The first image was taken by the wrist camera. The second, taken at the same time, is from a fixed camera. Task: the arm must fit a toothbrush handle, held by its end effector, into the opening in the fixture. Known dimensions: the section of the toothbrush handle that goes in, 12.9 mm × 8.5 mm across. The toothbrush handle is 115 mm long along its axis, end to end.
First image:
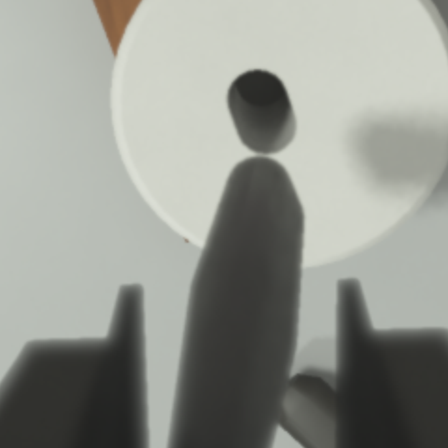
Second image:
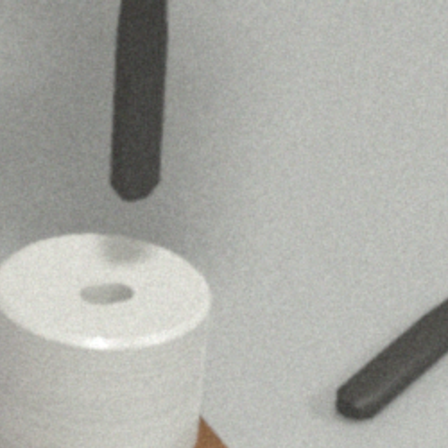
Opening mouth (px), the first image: [262, 112]
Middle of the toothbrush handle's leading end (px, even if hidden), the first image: [267, 195]
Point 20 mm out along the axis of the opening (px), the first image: [265, 144]
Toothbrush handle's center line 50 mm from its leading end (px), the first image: [239, 338]
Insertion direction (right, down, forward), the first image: [-0.09, -0.26, 0.96]
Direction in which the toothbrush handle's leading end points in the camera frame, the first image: [-0.01, -0.22, 0.98]
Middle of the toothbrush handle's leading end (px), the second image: [134, 195]
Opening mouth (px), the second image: [106, 293]
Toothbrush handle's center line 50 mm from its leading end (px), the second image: [143, 15]
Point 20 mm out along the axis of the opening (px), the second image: [112, 223]
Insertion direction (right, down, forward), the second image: [-0.06, 0.83, 0.55]
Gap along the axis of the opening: 28.1 mm
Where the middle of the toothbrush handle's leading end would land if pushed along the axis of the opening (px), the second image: [126, 293]
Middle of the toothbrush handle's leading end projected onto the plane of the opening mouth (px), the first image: [262, 142]
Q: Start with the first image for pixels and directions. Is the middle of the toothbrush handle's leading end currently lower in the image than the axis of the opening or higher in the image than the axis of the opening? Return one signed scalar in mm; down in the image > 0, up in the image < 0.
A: 4.9
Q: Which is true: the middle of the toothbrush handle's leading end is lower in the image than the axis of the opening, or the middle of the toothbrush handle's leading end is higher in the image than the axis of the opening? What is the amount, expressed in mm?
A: Lower, 4.9 mm
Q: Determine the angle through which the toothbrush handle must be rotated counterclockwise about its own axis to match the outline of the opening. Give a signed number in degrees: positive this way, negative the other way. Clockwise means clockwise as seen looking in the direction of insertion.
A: -3
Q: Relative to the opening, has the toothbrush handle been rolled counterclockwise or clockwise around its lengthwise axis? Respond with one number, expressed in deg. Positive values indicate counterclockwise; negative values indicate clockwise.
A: 3
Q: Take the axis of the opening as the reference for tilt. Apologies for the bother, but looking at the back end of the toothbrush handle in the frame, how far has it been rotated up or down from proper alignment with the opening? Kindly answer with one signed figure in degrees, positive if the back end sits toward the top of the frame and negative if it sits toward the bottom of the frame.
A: +2°
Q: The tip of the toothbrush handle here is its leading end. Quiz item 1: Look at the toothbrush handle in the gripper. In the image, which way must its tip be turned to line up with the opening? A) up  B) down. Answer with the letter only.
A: A
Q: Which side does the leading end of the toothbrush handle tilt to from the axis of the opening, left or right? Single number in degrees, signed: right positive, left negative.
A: 4
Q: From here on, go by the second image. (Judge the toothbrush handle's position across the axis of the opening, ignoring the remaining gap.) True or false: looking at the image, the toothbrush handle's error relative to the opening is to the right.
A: True
